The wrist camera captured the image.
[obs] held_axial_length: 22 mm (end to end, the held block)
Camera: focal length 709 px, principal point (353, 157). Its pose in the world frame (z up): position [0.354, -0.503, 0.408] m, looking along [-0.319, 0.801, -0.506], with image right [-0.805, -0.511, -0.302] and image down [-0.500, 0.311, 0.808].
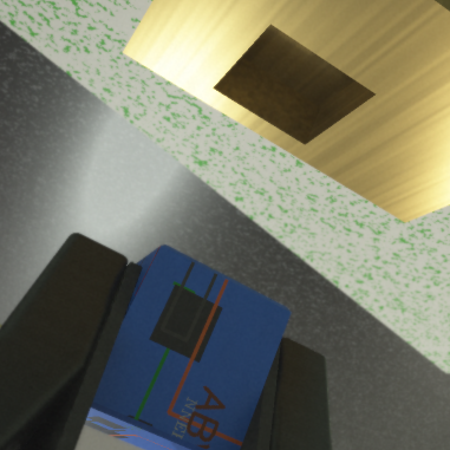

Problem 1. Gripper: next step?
It's lined up and straight, so guide it straight in.
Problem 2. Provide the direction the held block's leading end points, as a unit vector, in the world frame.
[0.00, 0.00, -1.00]
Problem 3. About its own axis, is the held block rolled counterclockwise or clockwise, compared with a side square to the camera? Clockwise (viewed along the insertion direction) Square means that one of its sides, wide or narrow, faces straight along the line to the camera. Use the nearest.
Clockwise
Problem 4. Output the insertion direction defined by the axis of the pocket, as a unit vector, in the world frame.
[0.00, 0.00, -1.00]
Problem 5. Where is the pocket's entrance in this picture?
(289, 91)
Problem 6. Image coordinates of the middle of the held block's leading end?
(198, 291)
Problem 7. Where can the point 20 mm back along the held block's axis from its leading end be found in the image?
(138, 422)
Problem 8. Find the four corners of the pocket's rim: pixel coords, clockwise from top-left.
(270, 24), (376, 94), (305, 144), (212, 88)
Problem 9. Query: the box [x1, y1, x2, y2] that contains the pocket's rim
[212, 24, 376, 144]
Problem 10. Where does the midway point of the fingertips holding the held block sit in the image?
(174, 340)
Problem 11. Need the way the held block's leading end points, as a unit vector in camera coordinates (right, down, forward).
[0.30, -0.81, 0.51]
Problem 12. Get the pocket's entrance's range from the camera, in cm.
12.9 cm
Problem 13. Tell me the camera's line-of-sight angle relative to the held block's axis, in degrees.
74°
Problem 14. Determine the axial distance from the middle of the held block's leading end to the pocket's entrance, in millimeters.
40 mm
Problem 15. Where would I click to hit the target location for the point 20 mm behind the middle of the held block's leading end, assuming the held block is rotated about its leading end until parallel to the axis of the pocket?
(138, 422)
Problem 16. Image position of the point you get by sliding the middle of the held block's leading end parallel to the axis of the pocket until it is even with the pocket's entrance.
(289, 91)
